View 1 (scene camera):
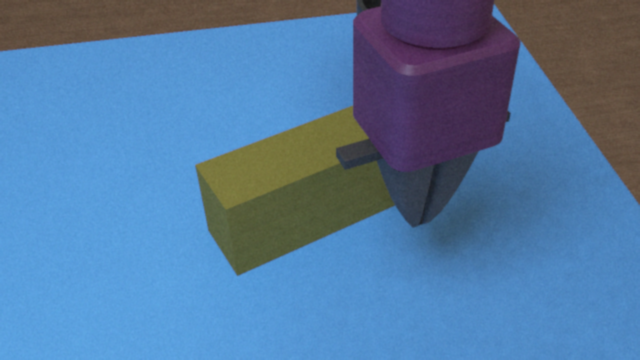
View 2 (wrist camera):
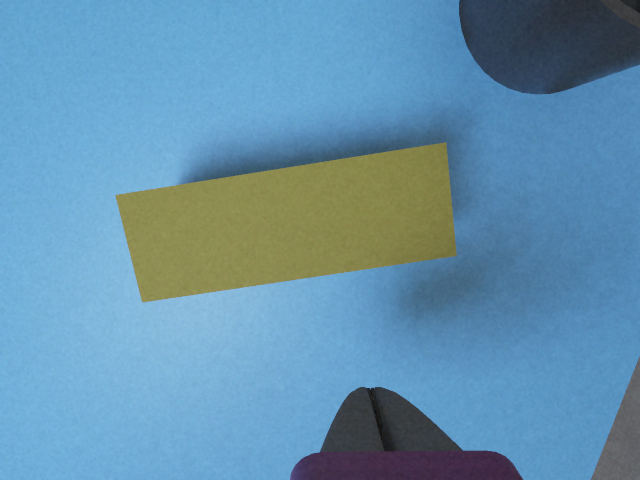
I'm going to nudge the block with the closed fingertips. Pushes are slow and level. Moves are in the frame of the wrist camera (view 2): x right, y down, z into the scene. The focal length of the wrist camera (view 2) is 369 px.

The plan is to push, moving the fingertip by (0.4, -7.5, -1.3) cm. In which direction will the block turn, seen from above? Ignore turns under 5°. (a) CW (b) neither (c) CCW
c
